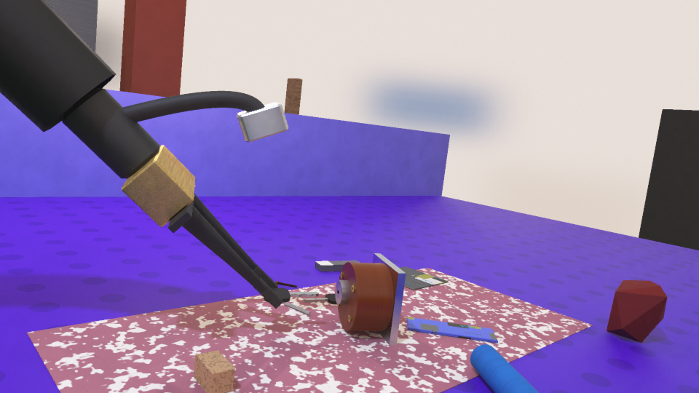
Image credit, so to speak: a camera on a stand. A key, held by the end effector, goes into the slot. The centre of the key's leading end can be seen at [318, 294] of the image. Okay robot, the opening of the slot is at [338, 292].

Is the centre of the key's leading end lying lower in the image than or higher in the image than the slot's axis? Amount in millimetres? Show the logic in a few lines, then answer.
Leading end at [318, 294], slot at [338, 292]
Gap along the axis ≈ 19.1 mm
Pushed straight in, it lands at [337, 294]
Its miss has a component of 2.5 px toward the bottom of the picture
Scale that way ≈ 1.07 px/mm
Offset = 2.5 / 1.07 = 2.3 mm
=> Lower, 2.3 mm

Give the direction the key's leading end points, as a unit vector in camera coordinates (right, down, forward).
[0.95, 0.04, 0.29]

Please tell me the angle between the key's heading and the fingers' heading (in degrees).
45°

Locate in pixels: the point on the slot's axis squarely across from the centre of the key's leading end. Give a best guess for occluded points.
[318, 291]
